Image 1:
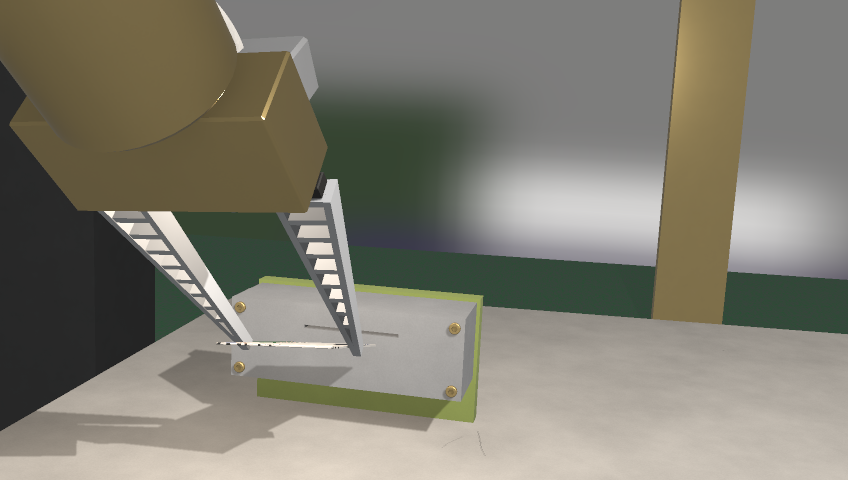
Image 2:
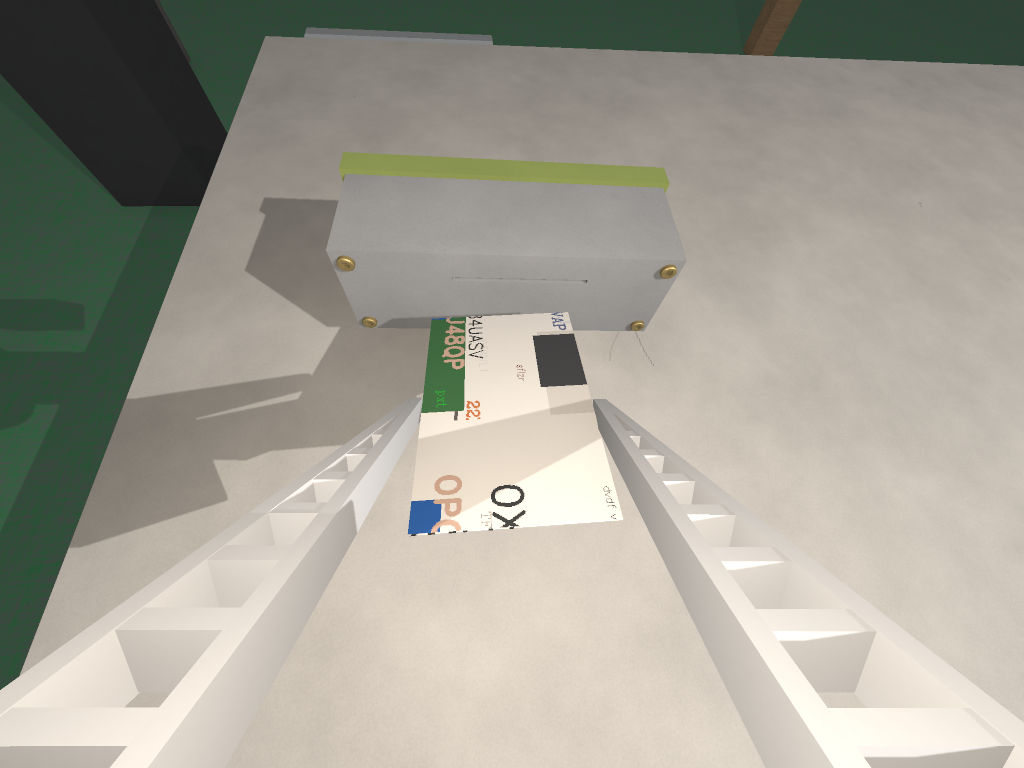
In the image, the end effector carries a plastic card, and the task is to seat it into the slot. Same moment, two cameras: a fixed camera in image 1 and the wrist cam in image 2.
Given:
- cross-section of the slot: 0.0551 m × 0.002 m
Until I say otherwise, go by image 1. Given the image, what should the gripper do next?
Tilt the plastic card's rear end 14° down in the image, pivoting on its tip. Turn it 4° clockwise, as seen from its rear end. Move the plastic card 9 mm right and 4 mm up in the image. Then guide it straight in.
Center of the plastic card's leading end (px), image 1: (328, 343)
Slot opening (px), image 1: (350, 331)
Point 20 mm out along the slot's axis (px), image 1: (340, 340)
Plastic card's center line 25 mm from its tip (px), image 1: (314, 344)
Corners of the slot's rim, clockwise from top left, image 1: (304, 324), (398, 334), (397, 337), (304, 328)
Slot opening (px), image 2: (520, 280)
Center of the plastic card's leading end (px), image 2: (500, 315)
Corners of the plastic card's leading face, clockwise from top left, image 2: (435, 318), (564, 311), (564, 313), (435, 319)
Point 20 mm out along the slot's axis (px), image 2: (523, 319)
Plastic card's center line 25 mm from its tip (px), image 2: (503, 359)
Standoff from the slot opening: 15 mm
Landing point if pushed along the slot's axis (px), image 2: (499, 287)
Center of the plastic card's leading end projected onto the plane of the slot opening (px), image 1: (336, 337)
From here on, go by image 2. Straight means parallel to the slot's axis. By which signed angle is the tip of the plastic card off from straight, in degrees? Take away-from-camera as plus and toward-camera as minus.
+14°
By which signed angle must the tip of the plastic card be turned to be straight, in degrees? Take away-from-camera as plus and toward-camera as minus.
-14°
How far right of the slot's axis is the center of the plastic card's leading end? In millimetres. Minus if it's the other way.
-9
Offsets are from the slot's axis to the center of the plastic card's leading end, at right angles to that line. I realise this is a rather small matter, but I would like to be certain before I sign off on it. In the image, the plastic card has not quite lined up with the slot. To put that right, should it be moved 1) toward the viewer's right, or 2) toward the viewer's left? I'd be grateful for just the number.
1
